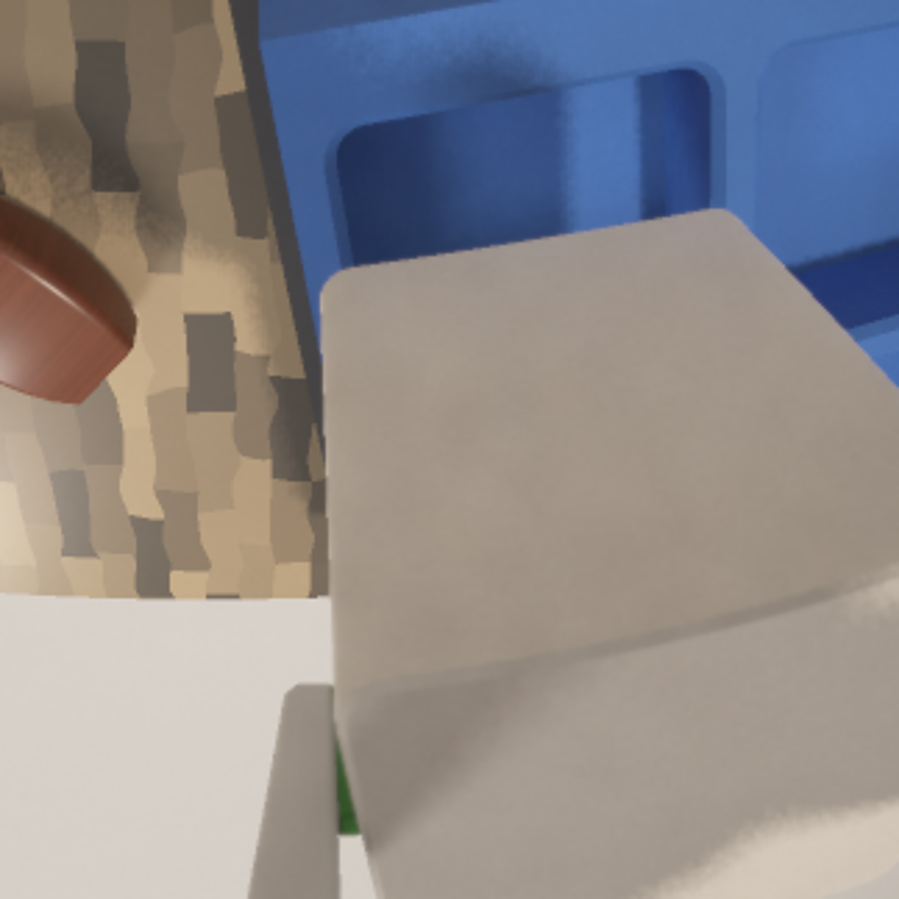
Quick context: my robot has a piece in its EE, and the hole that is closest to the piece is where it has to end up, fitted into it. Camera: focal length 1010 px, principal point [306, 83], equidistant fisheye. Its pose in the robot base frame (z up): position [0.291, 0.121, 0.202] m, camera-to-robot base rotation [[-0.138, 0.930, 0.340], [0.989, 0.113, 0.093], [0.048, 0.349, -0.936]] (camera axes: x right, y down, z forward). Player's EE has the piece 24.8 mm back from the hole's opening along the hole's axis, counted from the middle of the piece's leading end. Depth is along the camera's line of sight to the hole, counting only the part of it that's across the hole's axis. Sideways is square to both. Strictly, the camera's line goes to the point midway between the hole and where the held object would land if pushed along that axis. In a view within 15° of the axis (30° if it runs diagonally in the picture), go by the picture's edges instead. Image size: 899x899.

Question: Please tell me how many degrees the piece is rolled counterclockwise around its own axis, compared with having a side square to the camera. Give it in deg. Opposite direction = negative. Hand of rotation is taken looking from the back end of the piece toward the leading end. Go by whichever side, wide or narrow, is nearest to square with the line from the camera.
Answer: -14

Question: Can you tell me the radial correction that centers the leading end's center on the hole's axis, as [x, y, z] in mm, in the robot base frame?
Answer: [-10.7, 3.4, 0.0]

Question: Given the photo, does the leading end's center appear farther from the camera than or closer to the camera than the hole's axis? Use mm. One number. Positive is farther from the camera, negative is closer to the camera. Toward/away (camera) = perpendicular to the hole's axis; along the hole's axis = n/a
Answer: 7.0

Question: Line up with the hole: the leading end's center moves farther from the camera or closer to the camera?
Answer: closer

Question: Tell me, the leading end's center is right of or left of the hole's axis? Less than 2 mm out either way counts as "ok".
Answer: left

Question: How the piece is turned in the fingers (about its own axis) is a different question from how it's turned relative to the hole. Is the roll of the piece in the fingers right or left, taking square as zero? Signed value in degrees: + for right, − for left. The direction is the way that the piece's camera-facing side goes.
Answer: -8

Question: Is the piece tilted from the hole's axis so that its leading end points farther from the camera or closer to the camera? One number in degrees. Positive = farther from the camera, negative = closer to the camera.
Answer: 5

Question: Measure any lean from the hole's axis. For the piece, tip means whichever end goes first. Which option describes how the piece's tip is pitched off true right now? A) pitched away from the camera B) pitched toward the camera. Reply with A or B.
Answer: A

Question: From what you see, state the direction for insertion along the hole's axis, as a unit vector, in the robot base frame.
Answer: [0.00, 0.00, -1.00]

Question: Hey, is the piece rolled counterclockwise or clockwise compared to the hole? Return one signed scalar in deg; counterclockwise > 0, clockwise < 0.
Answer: -1

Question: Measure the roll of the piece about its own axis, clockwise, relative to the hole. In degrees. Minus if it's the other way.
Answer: 1

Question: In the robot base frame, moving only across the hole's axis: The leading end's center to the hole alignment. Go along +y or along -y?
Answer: +y

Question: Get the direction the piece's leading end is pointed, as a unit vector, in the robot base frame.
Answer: [0.08, 0.06, -1.00]

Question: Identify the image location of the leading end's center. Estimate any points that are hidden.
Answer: [545, 417]

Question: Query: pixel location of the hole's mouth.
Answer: [543, 271]

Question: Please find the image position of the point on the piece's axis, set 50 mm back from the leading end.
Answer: [636, 668]

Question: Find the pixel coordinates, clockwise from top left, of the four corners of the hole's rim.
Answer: [331, 135], [715, 66], [707, 374], [383, 443]

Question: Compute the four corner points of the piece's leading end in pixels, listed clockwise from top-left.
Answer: [322, 274], [734, 207], [718, 521], [373, 585]

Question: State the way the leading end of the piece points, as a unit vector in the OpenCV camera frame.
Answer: [0.00, -0.27, 0.96]

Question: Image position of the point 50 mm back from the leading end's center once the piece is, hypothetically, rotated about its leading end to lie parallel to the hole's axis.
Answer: [648, 688]

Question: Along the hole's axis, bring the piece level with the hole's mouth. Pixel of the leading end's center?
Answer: [509, 324]

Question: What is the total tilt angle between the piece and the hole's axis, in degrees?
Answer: 5°
